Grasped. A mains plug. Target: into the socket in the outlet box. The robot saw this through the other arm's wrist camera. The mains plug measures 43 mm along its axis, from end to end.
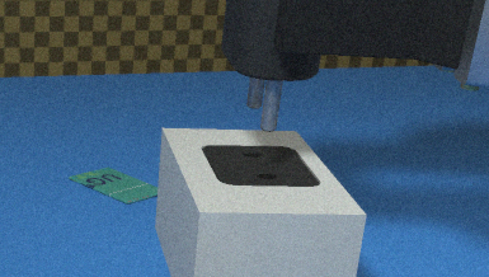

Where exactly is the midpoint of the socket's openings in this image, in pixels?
[258, 164]
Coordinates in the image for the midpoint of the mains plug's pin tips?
[260, 118]
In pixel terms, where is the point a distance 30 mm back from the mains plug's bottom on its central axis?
[274, 10]
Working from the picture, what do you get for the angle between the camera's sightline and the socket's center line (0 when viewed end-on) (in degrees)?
72°
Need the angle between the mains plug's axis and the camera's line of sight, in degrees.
72°
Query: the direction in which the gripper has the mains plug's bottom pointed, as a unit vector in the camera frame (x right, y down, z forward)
[-0.06, 0.87, 0.49]
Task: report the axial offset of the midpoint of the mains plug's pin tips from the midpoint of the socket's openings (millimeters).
13.7 mm
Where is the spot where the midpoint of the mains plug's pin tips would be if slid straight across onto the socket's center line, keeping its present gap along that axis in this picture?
[264, 118]
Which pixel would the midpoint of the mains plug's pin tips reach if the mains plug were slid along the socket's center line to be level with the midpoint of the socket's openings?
[255, 164]
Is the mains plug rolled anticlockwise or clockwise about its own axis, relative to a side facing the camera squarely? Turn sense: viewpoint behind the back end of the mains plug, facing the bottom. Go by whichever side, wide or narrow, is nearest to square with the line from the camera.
anticlockwise
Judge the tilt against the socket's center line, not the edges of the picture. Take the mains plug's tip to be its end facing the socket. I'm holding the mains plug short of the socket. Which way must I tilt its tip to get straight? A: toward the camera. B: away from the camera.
A
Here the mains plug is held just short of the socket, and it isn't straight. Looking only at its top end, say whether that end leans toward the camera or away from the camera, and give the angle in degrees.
Toward the camera, 3°
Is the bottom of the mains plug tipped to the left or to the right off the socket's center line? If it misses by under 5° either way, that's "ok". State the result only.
ok
